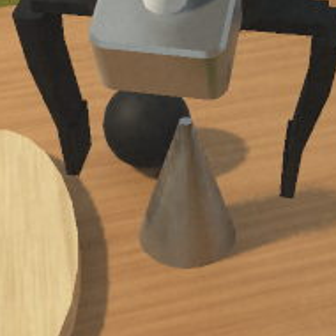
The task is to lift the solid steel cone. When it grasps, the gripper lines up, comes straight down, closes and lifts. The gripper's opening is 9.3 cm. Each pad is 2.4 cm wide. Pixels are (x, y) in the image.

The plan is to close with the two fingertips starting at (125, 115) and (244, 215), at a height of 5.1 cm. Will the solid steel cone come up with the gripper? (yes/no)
yes
